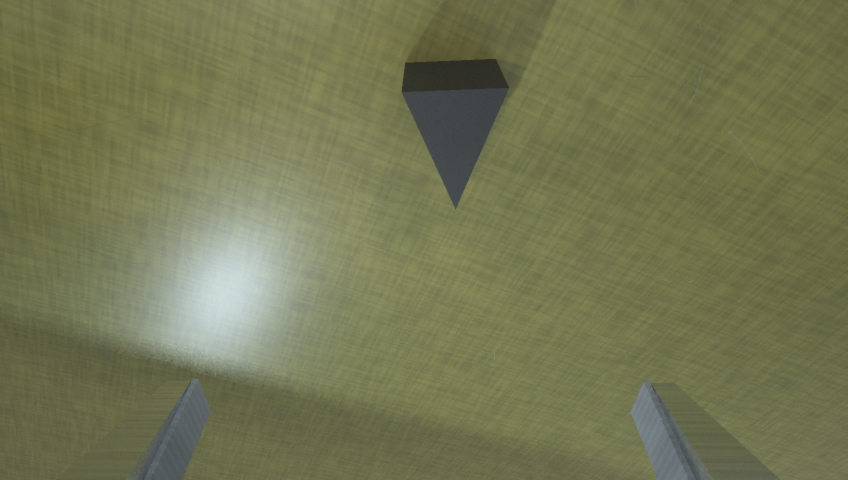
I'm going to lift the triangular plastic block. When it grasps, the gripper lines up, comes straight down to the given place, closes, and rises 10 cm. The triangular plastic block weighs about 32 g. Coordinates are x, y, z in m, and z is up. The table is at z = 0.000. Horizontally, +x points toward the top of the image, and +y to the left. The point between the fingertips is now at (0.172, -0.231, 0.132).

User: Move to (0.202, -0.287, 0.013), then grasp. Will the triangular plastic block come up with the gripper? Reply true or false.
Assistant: false

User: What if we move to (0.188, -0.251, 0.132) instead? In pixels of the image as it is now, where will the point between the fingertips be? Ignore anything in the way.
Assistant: (509, 352)

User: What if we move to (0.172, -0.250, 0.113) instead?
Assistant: (489, 339)

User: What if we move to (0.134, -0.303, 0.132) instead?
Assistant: (670, 477)

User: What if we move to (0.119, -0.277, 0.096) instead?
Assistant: (545, 404)

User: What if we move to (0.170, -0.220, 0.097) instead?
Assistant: (385, 305)

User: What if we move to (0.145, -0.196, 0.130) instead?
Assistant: (295, 453)

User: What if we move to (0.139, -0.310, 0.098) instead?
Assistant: (652, 372)

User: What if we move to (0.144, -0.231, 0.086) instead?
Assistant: (422, 336)
